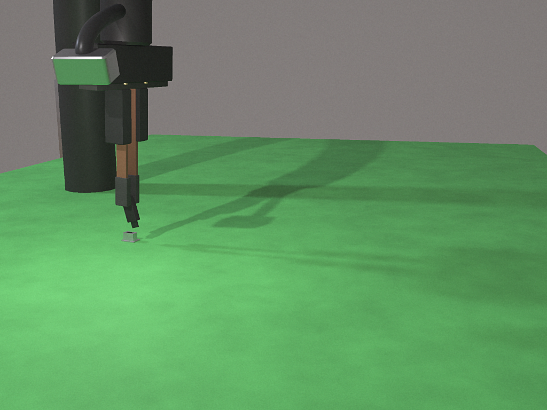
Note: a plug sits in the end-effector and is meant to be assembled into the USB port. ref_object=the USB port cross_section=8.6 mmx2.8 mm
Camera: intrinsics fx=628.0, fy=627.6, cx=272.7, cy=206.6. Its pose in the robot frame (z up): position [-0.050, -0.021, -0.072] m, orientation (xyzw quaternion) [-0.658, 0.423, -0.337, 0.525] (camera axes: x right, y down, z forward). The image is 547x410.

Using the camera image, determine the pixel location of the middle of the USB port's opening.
(129, 232)
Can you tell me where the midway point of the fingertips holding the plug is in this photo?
(127, 203)
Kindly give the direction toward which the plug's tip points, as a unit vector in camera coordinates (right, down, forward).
[0.24, 0.97, 0.11]
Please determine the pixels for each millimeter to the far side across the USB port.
0.2
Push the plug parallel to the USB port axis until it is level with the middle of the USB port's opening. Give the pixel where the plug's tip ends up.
(136, 234)
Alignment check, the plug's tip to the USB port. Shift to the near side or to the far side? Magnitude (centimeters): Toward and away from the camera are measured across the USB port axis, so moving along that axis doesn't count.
Hard to tell from this view: probably between 0.80 cm to the far side and 2.50 cm to the far side. I'd look again from closer, or from another side.
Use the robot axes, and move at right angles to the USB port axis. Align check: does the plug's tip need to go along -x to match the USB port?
no
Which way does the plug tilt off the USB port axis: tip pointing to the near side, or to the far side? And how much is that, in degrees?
Can't tell exactly from this view: somewhere between 22° to the near side and 10° to the far side. A closer look or another angle would help.
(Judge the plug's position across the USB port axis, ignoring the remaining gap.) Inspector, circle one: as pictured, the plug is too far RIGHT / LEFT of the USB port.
Right
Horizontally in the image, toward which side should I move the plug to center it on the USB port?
The left.
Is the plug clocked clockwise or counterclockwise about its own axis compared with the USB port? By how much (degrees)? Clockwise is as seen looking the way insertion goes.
Unclear from this view: somewhere between 32° clockwise and 26° counterclockwise. I'd look again from closer, or from another side.
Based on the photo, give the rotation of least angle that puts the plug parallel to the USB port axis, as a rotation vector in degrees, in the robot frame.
[15, 0, 0]
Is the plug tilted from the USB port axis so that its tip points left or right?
right
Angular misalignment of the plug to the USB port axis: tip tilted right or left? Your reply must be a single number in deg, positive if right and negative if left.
+12
